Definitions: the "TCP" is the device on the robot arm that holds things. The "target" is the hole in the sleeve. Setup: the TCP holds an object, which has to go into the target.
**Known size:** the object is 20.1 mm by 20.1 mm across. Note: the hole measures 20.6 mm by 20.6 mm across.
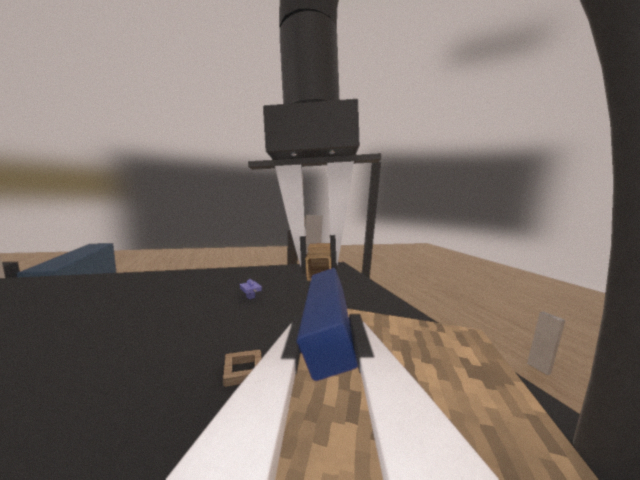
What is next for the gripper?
Tilt the object's back end 4° away from the camera, pivoting on its tip. Roll it 18° clockwise, as seen from its back end. Shift the object 8.1 mm left and 1.2 mm away from the camera. Then slide it straight in.

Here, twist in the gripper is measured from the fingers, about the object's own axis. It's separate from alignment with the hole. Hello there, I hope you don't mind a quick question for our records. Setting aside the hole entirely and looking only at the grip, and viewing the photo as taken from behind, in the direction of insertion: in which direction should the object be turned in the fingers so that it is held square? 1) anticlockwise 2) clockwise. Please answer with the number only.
2

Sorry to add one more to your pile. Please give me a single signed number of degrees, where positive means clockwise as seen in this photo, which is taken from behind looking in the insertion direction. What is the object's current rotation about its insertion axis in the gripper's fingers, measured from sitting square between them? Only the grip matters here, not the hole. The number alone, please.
-18

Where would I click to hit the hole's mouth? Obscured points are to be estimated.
(318, 268)

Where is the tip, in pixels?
(327, 283)

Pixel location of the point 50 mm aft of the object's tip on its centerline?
(327, 306)

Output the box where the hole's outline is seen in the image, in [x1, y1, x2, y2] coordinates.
[307, 257, 329, 279]

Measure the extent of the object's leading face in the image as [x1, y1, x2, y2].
[311, 268, 342, 297]

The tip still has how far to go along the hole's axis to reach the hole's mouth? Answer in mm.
Can't tell exactly at this size: probably 36 to 61 mm. A closer look would settle it.

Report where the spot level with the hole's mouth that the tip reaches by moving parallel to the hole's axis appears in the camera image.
(327, 267)
